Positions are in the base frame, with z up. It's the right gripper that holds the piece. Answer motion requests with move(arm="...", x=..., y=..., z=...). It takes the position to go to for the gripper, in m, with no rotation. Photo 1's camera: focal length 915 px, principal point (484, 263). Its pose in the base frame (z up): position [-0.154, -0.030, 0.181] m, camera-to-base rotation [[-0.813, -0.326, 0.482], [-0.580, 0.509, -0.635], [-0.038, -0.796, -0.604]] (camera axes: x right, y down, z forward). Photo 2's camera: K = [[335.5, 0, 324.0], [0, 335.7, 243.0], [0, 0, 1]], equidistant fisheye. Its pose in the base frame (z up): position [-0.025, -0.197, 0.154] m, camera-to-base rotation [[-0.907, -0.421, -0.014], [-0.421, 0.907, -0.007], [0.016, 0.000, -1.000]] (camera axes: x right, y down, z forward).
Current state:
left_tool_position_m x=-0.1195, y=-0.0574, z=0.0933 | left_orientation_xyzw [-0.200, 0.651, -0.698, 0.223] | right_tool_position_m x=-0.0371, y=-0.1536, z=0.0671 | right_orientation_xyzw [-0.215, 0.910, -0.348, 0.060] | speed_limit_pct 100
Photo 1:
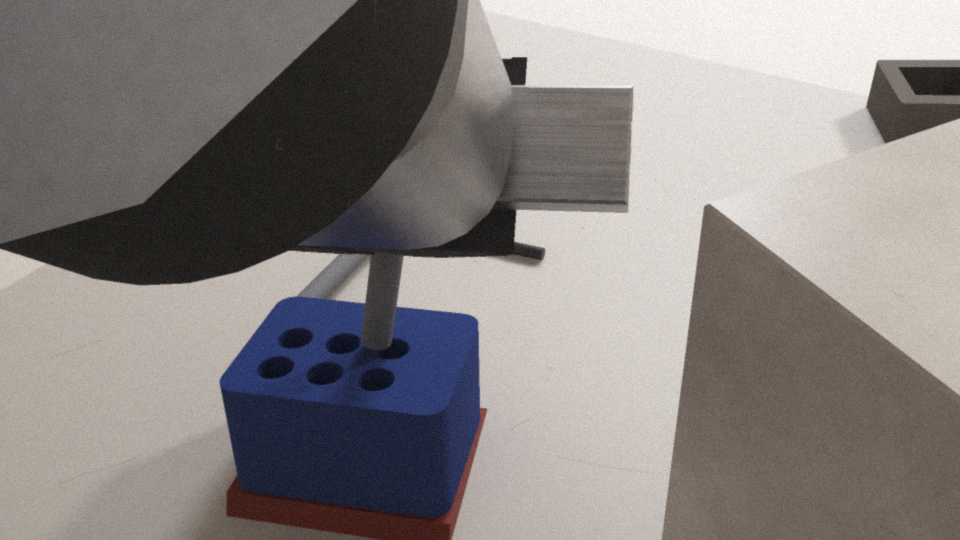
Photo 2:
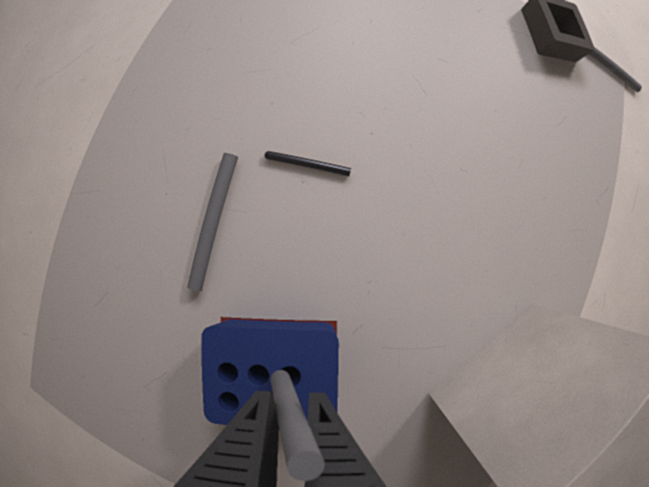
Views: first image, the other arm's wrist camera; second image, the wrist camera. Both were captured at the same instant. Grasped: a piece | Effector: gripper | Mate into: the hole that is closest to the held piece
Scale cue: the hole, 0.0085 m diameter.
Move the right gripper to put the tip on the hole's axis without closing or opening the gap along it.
move(arm="right", x=-0.0400, y=-0.1555, z=0.0670)

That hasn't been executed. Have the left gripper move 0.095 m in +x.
move(arm="left", x=-0.0245, y=-0.0574, z=0.0933)
